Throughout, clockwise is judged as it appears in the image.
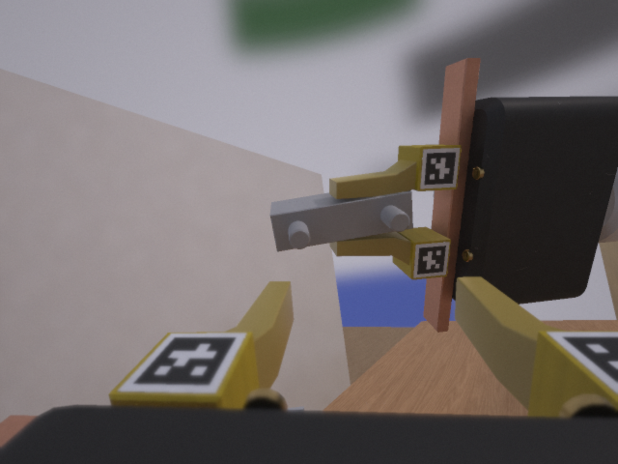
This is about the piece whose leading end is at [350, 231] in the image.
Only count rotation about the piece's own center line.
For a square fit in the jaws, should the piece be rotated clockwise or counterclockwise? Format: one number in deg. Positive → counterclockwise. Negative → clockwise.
-7
